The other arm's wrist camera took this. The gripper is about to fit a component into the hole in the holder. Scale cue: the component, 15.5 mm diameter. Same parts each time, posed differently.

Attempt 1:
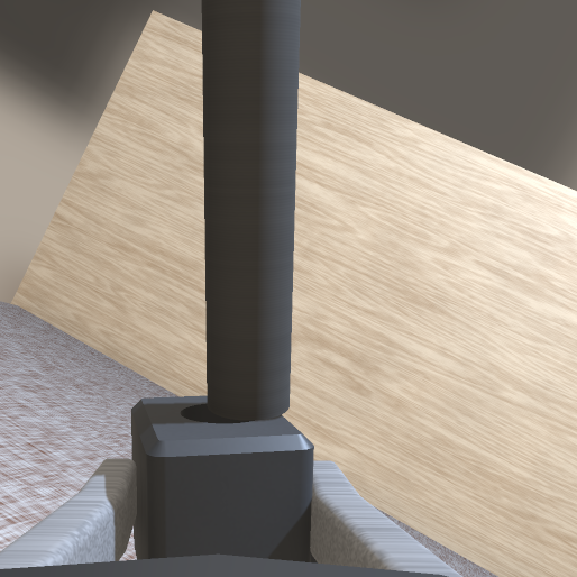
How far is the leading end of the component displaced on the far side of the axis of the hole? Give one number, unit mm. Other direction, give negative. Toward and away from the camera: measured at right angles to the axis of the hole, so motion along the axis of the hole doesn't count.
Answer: 1.3
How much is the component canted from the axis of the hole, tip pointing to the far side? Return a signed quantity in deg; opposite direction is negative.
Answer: 8
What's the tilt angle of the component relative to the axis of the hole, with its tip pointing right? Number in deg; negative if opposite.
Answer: 0
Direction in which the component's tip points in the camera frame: [0.01, 0.94, 0.35]

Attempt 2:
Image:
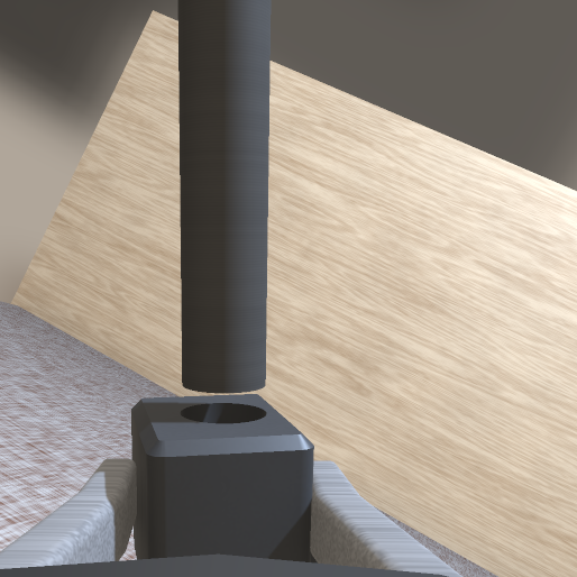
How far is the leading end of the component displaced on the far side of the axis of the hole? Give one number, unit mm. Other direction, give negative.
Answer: 0.0
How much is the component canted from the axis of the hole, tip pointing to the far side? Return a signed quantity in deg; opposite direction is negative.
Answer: 0
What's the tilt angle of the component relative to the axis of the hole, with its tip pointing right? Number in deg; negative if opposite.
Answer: 0
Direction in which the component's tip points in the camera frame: [0.00, 0.98, 0.22]
